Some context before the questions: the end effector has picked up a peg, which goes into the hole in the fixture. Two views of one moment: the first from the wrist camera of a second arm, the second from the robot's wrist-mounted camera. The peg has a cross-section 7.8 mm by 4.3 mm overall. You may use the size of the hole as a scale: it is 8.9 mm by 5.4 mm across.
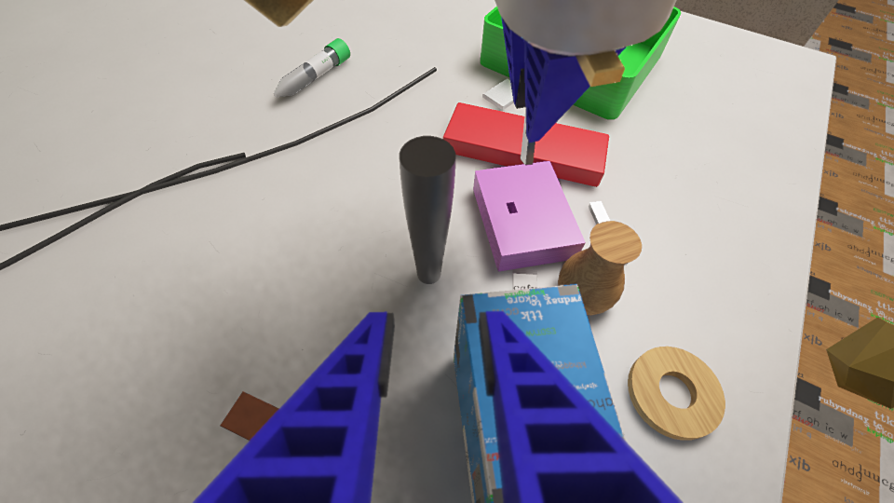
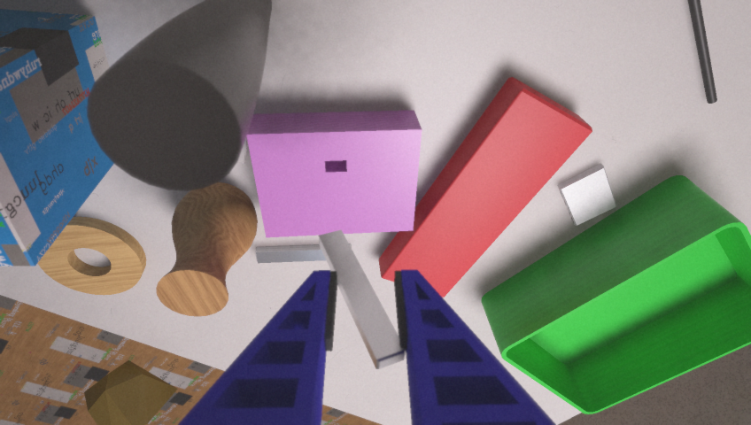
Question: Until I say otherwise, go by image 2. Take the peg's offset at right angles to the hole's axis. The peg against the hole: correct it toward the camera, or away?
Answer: toward the camera
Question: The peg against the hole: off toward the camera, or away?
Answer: away
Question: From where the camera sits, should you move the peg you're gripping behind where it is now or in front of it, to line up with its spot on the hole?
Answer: In front
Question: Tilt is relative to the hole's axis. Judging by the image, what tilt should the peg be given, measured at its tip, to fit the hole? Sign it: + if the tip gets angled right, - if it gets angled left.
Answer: 18°
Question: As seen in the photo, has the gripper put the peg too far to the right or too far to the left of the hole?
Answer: It has put it too far to the left.
